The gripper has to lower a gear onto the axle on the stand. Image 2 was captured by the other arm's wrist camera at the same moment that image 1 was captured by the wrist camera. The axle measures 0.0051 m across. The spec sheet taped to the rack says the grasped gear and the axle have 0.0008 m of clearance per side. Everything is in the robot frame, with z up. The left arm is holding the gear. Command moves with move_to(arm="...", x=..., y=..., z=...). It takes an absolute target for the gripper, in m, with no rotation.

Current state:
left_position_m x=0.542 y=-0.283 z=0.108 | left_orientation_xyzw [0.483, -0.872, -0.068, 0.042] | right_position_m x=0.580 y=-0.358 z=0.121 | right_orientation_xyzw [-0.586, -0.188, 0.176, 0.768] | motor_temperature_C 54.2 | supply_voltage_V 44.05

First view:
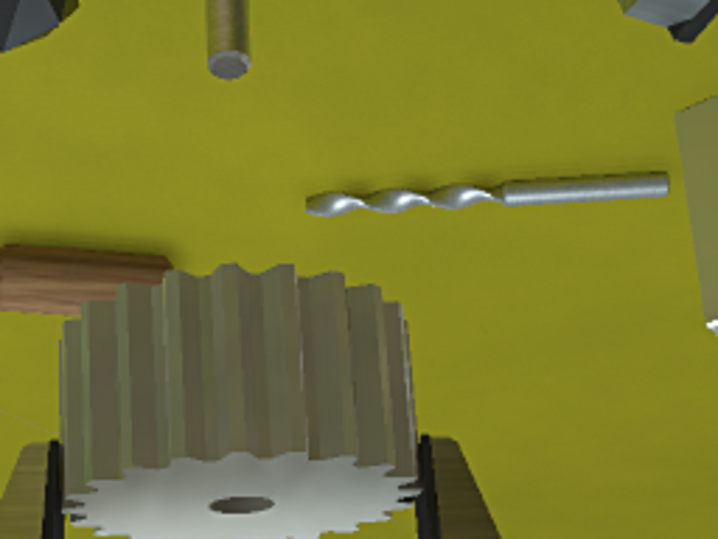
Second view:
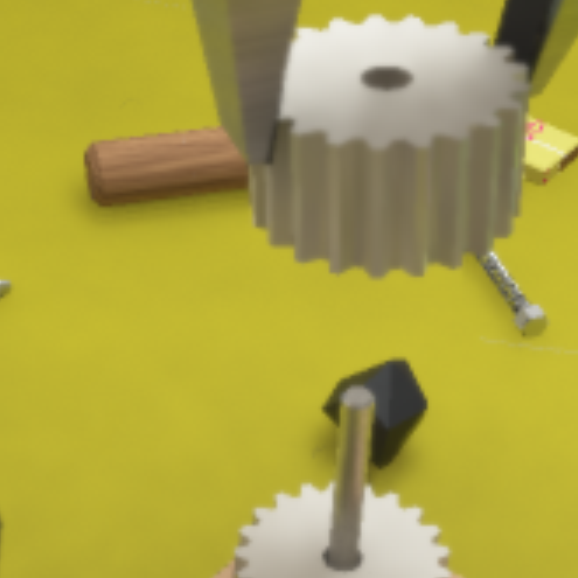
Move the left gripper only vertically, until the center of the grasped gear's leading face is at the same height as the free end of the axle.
move_to(arm="left", x=0.542, y=-0.283, z=0.073)
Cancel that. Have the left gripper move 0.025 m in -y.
move_to(arm="left", x=0.542, y=-0.308, z=0.108)
